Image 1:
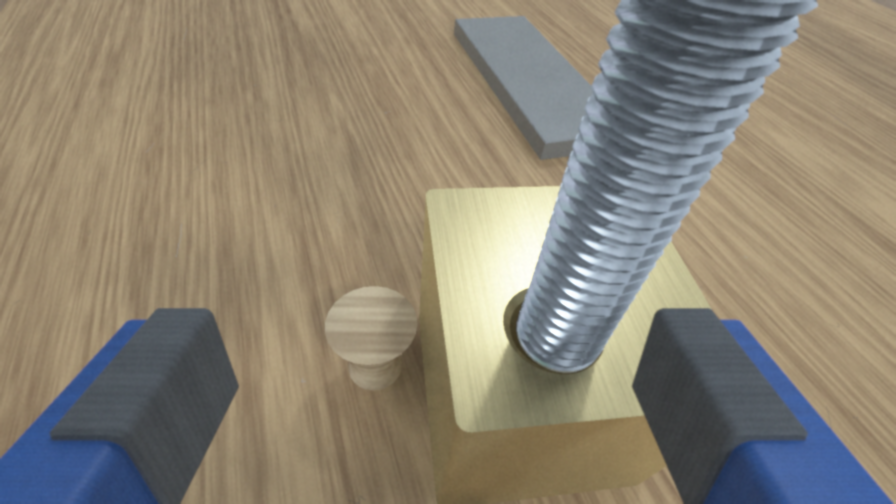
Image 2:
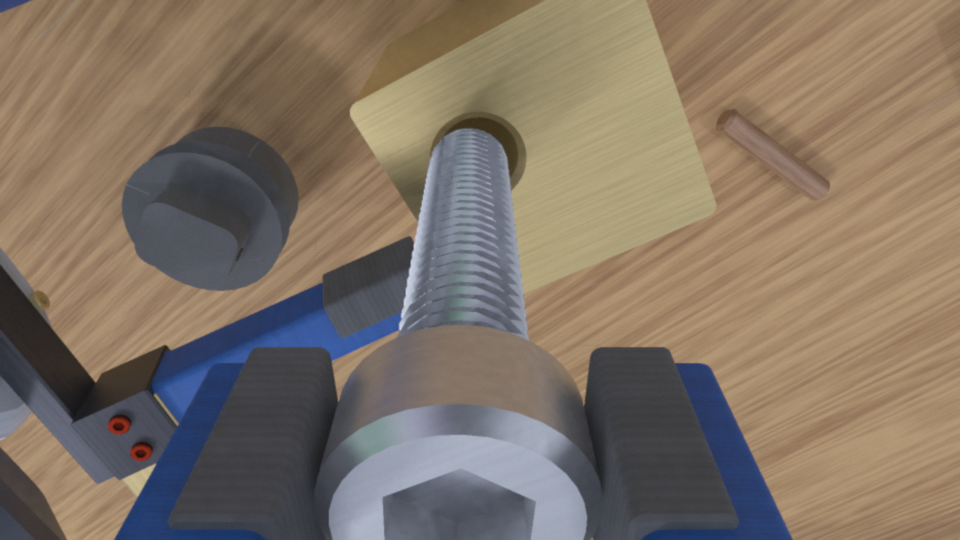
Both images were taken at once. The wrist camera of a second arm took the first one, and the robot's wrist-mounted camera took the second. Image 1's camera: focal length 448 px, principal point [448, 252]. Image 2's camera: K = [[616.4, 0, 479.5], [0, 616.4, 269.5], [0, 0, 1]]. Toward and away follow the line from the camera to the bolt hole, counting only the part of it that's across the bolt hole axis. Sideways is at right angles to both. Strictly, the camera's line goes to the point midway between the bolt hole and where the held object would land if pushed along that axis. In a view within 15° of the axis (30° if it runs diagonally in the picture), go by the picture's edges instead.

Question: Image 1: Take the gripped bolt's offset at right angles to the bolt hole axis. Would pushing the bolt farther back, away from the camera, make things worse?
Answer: No

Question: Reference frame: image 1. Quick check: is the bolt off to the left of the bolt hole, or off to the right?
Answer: It's off to the right.

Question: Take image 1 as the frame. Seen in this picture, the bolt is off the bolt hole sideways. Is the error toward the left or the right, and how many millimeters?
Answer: Toward the right, 1.7 mm

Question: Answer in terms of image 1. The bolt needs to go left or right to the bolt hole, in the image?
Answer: Left
